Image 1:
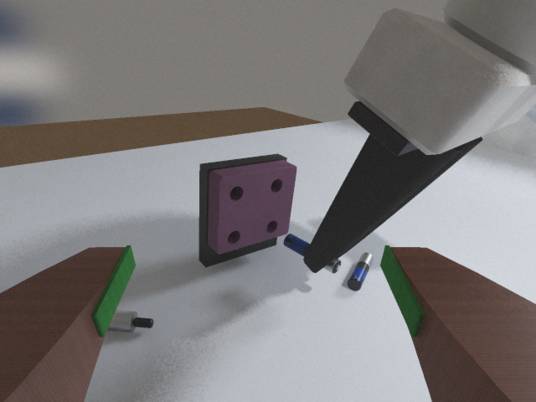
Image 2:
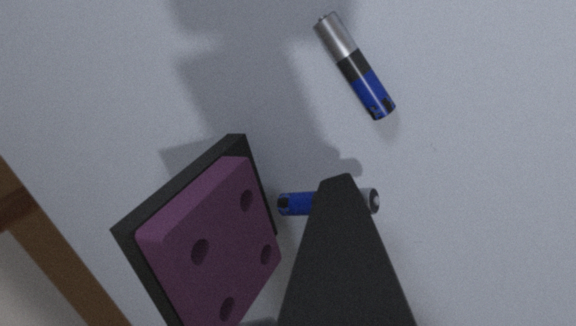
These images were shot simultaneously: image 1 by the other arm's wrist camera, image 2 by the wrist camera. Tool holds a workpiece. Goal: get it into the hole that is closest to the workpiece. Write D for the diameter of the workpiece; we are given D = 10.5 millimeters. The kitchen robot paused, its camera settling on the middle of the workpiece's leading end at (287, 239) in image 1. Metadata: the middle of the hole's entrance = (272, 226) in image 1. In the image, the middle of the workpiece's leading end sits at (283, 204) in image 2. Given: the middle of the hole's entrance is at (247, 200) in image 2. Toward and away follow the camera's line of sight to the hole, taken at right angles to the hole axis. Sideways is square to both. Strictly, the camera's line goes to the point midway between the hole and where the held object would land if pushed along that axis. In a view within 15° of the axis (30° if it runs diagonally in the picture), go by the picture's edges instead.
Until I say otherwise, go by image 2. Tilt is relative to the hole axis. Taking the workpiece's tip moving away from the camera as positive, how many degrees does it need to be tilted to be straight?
-6°

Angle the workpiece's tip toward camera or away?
toward

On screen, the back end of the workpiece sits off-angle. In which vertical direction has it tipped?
Up

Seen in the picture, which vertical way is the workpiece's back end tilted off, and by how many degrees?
Up, 7°

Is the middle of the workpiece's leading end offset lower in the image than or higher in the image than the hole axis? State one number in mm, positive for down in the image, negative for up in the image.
0
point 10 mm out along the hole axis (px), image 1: (279, 232)
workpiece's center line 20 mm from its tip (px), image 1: (308, 251)
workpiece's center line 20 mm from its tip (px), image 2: (321, 202)
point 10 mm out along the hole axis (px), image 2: (264, 202)
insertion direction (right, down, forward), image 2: [-0.86, -0.04, 0.51]
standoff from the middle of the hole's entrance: 20 mm
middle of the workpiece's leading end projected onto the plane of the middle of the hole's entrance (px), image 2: (248, 200)
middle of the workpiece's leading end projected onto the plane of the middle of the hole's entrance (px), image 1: (271, 227)
